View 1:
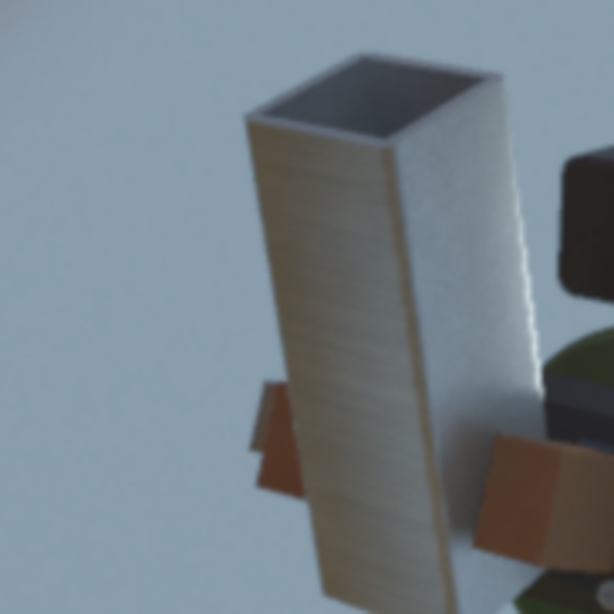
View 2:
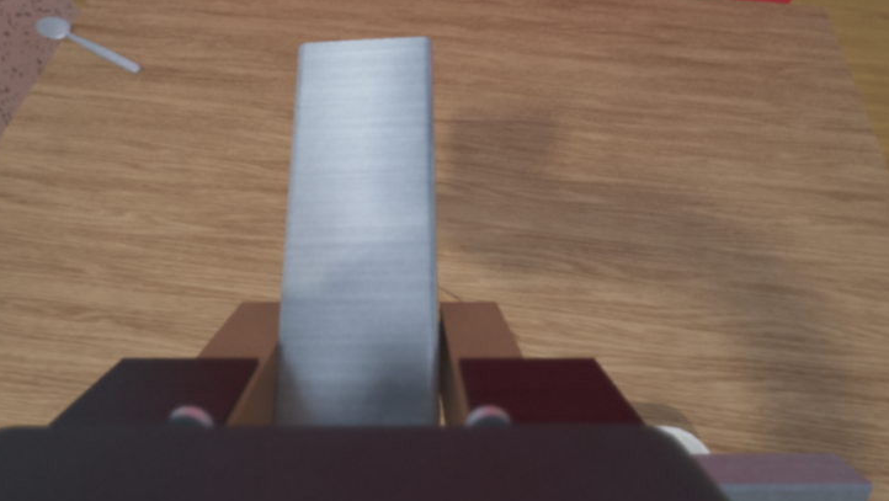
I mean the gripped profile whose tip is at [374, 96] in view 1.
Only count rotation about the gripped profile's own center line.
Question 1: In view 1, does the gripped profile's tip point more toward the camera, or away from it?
Toward

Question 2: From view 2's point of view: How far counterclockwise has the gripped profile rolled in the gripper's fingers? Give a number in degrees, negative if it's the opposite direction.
4
